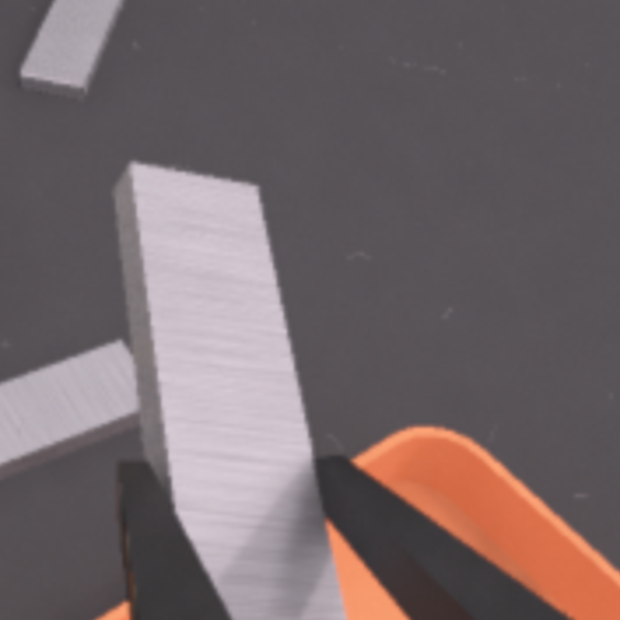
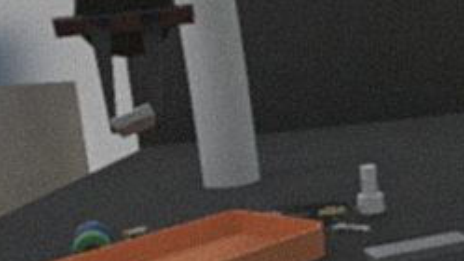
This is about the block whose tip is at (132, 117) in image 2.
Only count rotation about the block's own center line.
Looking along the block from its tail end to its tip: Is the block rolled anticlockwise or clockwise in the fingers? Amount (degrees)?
Clockwise, 16°
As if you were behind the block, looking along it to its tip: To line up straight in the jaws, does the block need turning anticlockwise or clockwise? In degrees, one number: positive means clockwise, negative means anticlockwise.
-16
